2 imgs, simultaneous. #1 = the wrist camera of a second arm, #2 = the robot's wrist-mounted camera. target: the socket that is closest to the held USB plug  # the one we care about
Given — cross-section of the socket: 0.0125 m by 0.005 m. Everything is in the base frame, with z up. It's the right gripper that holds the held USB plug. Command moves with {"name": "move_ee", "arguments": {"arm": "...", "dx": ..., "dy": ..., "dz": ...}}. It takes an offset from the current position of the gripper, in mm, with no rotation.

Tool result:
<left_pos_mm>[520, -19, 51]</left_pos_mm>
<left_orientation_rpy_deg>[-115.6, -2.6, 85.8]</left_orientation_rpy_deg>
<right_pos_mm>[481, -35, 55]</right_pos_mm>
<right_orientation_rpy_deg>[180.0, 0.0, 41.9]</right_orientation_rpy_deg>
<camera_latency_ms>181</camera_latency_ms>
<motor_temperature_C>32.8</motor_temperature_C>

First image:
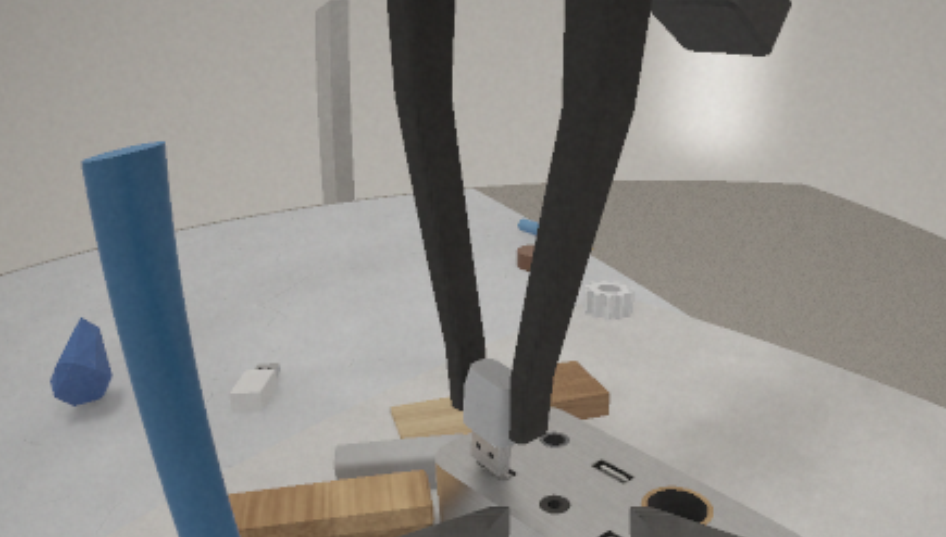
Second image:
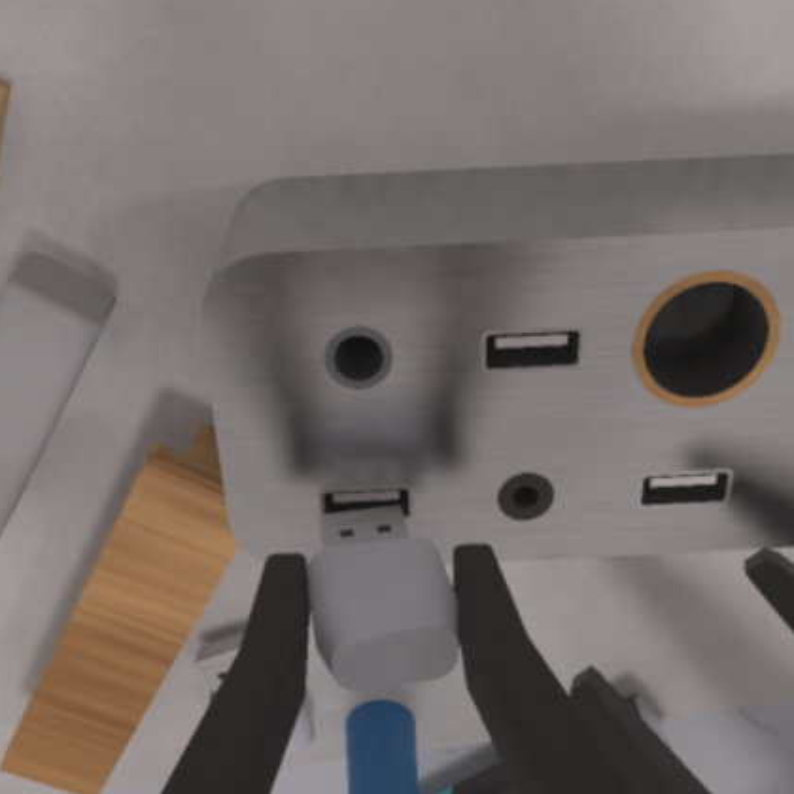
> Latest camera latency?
181 ms
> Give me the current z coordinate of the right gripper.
55 mm
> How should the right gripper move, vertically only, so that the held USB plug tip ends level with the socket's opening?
{"name": "move_ee", "arguments": {"arm": "right", "dx": 0, "dy": 0, "dz": -2}}
